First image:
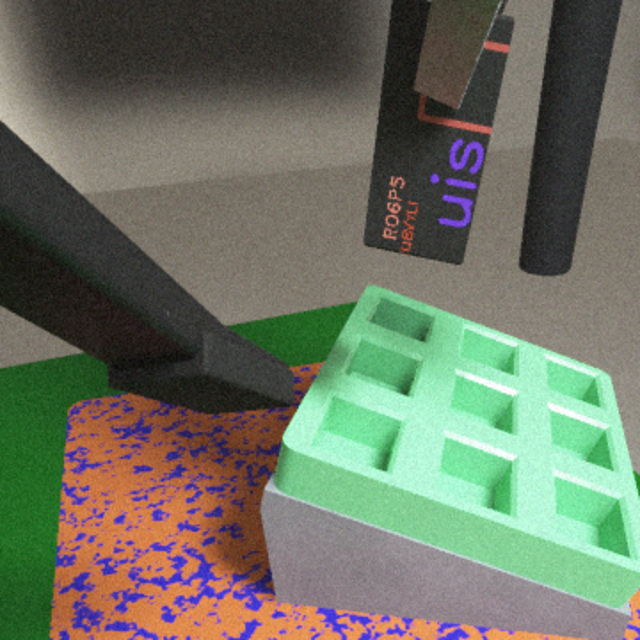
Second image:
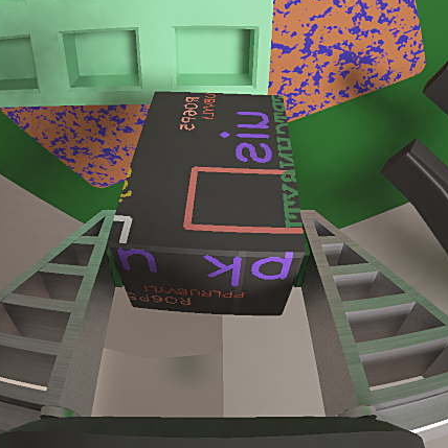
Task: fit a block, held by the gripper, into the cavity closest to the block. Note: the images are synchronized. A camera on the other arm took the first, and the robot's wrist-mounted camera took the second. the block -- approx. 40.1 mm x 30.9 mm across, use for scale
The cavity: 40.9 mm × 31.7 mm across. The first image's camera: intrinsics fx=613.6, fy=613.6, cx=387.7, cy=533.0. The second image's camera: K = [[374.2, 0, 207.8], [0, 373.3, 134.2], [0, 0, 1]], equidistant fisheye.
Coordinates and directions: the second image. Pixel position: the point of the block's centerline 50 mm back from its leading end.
(207, 257)
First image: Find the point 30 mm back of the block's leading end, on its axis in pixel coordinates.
(437, 135)
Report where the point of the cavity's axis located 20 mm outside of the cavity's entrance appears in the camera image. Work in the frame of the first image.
(373, 387)
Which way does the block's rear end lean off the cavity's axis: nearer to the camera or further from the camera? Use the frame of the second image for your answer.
Further
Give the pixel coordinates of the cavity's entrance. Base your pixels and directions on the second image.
(214, 58)
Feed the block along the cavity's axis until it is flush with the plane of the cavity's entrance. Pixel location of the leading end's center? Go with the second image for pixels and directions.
(214, 59)
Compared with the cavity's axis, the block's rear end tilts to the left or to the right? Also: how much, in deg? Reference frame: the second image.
Left, 4°
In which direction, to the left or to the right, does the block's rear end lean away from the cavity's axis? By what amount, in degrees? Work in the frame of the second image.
Left, 4°
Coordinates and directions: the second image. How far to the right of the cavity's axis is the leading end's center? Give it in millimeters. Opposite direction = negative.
-0.1
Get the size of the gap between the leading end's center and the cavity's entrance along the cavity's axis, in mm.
76.2 mm
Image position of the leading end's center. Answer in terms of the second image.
(218, 130)
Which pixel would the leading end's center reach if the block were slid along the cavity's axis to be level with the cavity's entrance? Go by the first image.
(359, 428)
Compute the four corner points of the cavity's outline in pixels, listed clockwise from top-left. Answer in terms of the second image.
(174, 29), (255, 30), (252, 87), (176, 86)
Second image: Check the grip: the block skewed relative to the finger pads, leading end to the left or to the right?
Right
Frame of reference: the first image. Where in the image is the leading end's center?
(419, 242)
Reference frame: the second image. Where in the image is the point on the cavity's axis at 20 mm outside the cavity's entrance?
(215, 72)
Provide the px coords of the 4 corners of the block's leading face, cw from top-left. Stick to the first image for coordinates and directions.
(385, 222), (465, 238), (459, 265), (365, 246)
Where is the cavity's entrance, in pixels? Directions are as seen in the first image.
(359, 428)
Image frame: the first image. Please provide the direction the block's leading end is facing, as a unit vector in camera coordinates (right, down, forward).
[-0.15, 0.78, 0.61]
